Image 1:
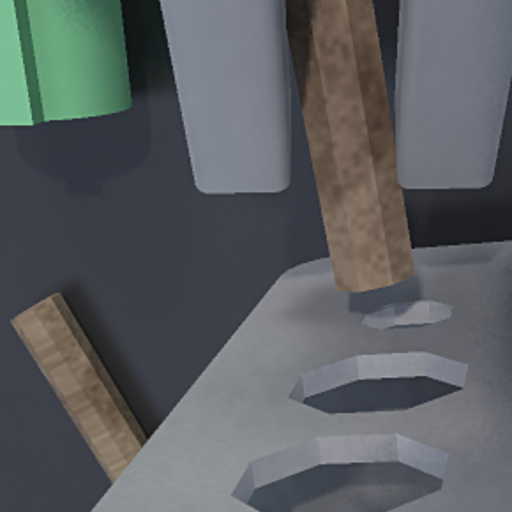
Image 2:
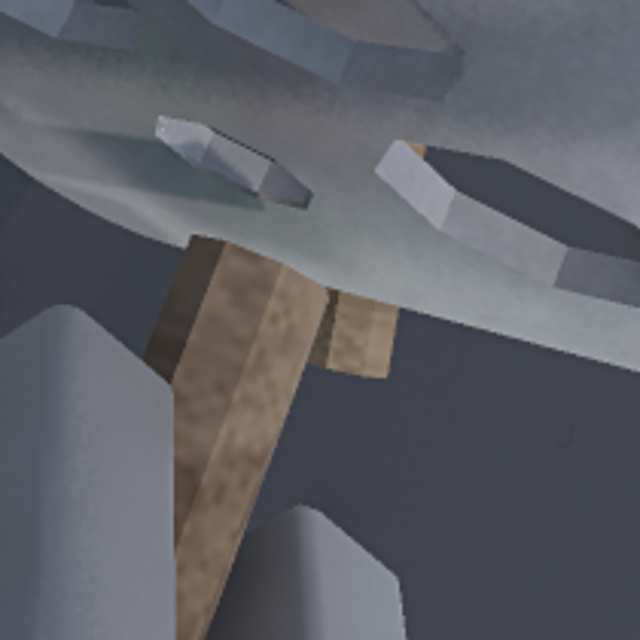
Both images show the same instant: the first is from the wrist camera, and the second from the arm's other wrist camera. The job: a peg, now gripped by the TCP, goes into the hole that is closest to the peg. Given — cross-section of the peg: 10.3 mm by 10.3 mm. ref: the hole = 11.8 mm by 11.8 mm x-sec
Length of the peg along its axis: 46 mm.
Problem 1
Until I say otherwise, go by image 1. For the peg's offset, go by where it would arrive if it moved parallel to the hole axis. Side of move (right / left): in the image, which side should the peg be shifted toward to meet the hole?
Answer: Right
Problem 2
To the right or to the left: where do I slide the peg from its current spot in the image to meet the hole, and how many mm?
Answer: To the right, 4 mm
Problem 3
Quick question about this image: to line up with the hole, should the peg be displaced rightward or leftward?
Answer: It should be displaced rightward.
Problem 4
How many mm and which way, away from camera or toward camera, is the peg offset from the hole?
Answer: 3 mm toward the camera.
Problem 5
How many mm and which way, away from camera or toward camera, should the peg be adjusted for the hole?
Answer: 3 mm away from the camera.
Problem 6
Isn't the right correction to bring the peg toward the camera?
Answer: No
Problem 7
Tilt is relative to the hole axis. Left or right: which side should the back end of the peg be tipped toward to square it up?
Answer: Right
